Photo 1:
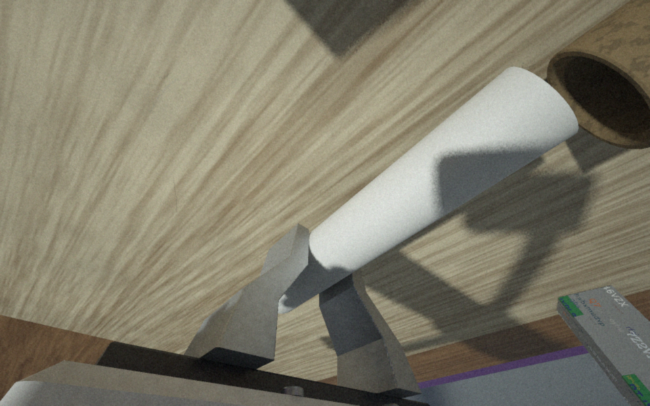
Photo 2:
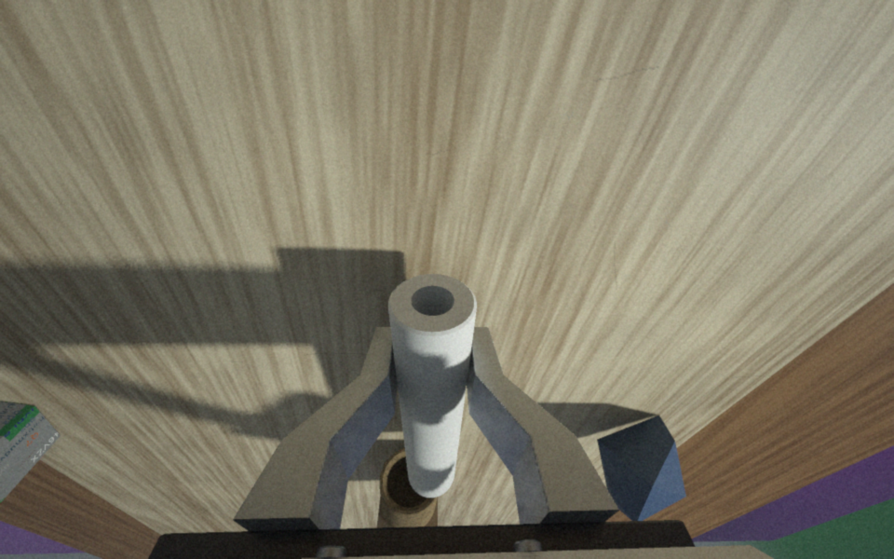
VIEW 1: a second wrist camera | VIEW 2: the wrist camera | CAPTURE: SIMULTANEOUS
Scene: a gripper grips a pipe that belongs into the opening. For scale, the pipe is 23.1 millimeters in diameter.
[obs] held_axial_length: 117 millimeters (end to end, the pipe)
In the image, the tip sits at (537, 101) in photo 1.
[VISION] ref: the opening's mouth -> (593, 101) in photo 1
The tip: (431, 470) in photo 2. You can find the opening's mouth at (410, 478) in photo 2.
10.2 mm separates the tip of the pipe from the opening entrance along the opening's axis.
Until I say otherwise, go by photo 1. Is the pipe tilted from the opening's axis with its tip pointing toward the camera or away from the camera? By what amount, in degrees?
Toward, 2°

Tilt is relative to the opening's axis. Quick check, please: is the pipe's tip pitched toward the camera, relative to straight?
Yes

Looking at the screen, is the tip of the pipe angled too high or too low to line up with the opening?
Too high

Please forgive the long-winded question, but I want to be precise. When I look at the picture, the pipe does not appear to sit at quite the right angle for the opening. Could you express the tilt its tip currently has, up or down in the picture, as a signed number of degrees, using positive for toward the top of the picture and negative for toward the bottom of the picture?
+3°

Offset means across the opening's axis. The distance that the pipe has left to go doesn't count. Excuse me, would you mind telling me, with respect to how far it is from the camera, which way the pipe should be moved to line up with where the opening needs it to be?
Farther from the camera

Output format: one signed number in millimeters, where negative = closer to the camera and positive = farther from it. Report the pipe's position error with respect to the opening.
-7
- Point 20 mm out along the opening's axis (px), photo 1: (510, 152)
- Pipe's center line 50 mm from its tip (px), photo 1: (384, 212)
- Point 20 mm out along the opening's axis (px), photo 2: (411, 462)
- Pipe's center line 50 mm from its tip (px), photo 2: (431, 422)
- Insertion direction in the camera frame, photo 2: [-0.10, 0.77, 0.63]
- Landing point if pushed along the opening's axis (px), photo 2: (430, 478)
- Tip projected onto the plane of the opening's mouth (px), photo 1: (585, 69)

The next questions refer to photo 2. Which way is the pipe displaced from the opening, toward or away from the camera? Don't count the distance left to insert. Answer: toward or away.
away

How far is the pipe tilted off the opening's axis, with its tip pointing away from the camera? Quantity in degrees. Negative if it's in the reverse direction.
1
